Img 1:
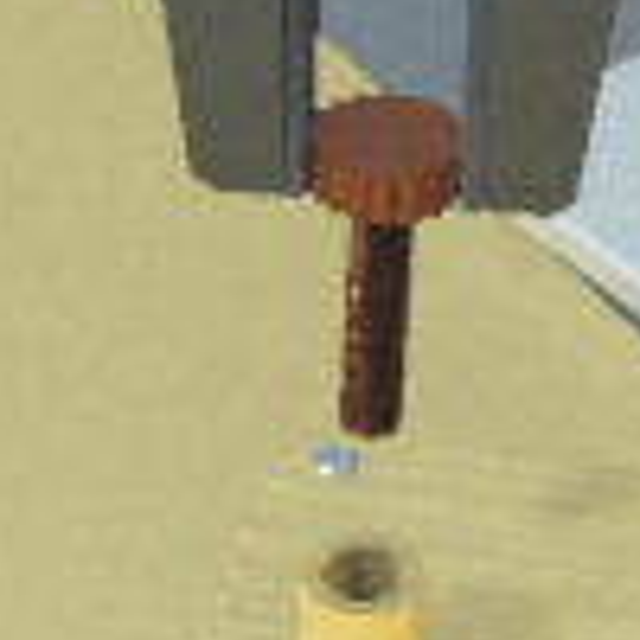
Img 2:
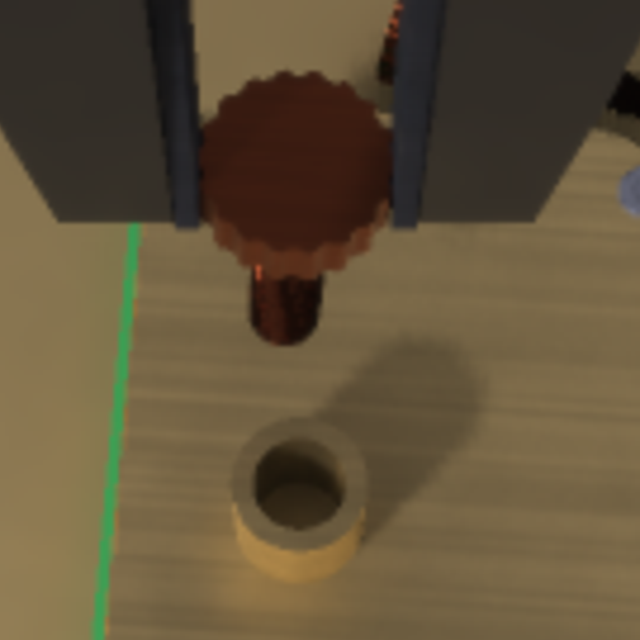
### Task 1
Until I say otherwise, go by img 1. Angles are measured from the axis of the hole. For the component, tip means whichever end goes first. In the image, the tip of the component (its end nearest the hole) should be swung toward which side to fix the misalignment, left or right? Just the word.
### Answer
right
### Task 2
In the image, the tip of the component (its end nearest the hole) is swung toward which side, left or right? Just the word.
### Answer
left
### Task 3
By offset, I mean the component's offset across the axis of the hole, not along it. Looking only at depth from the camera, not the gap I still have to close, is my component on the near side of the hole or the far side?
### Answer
It's on the far side.
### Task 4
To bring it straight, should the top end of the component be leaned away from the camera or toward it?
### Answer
Lean it 5 degrees toward the camera.
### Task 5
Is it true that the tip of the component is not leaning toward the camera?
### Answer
No
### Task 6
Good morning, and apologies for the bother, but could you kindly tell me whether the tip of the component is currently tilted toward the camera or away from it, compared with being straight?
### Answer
Toward
